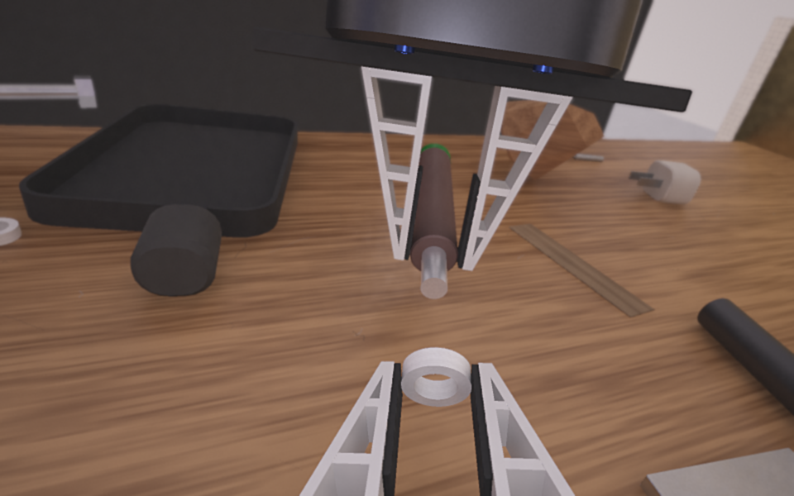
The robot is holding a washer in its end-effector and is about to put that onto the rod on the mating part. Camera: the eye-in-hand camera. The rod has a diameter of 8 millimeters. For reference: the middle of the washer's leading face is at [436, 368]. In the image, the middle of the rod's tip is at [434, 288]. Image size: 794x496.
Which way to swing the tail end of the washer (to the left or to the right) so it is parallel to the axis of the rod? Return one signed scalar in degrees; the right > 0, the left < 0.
1
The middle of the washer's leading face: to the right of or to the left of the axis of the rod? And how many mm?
0.5 mm right
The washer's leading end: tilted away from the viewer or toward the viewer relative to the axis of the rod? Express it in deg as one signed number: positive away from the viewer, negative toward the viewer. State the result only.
-6
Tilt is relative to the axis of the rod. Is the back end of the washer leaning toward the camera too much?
No
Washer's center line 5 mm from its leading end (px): [436, 386]
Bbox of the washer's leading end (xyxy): [402, 346, 470, 387]
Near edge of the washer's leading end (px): [436, 346]
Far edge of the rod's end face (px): [434, 298]
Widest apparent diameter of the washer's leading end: 68 px
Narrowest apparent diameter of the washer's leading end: 41 px
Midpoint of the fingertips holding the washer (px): [436, 379]
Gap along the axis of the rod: 30.2 mm
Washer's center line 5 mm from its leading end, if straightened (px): [436, 385]
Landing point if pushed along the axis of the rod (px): [435, 289]
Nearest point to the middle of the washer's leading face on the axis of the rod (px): [434, 367]
